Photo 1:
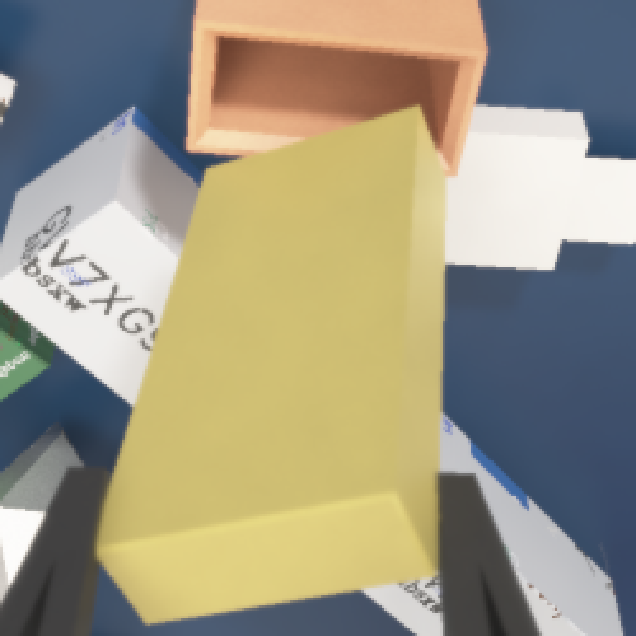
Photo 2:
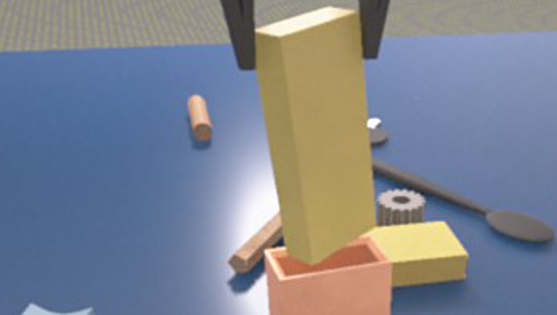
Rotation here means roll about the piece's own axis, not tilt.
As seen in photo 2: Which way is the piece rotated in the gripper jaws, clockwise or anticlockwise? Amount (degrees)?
anticlockwise, 22.5°
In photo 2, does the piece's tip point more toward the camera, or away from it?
away
